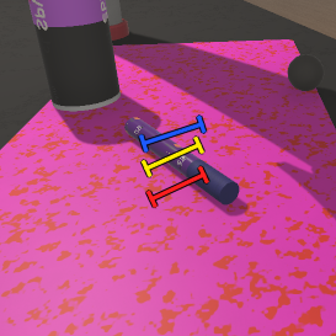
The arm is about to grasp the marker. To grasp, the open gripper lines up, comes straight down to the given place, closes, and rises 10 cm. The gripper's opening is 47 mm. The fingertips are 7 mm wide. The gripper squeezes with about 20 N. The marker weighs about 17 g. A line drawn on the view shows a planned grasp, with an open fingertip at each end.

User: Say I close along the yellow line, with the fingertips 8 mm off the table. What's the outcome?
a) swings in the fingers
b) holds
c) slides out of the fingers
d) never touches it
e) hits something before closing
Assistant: b
